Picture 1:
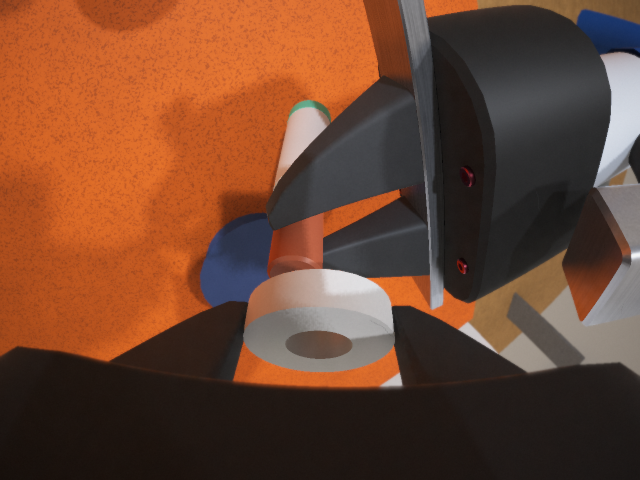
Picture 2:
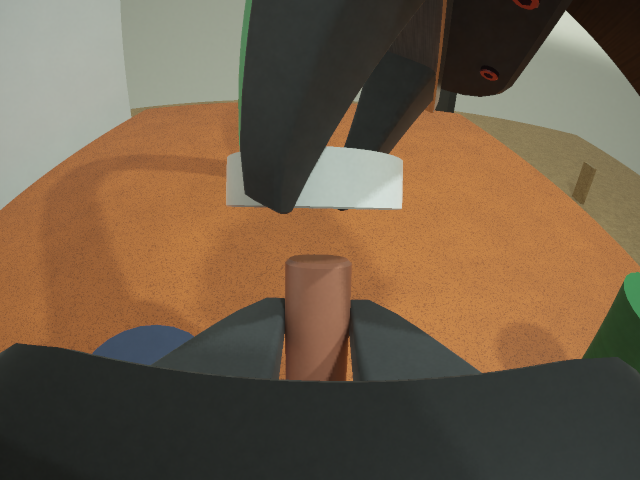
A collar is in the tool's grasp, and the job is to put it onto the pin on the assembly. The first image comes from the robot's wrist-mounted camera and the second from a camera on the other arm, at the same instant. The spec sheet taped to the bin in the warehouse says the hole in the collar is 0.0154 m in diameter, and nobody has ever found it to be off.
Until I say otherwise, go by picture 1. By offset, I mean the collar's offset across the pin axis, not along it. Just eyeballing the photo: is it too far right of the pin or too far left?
It's too far right.
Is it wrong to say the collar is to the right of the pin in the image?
No
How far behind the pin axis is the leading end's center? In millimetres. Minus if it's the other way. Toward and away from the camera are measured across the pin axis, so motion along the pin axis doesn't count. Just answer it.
-1.2
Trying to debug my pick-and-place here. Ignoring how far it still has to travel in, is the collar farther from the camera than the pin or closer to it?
Closer
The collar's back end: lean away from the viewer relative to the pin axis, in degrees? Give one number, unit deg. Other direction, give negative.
0
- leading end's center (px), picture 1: (319, 311)
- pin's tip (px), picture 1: (294, 276)
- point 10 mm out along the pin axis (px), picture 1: (291, 308)
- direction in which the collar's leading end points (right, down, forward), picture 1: [0.02, -0.72, 0.69]
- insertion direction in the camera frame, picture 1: [0.02, -0.72, 0.69]
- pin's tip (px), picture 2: (318, 258)
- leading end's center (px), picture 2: (313, 207)
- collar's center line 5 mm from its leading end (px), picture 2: (314, 182)
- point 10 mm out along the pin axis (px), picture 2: (319, 213)
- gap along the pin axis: 11.4 mm
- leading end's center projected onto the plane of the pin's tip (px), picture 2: (312, 264)
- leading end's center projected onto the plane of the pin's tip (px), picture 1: (320, 274)
